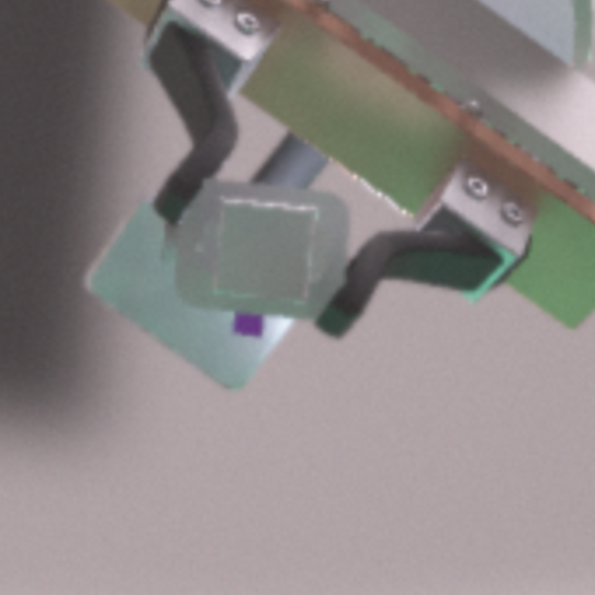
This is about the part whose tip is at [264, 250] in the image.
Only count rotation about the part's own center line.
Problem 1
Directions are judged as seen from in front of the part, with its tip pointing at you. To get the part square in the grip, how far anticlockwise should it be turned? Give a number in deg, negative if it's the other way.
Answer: -29
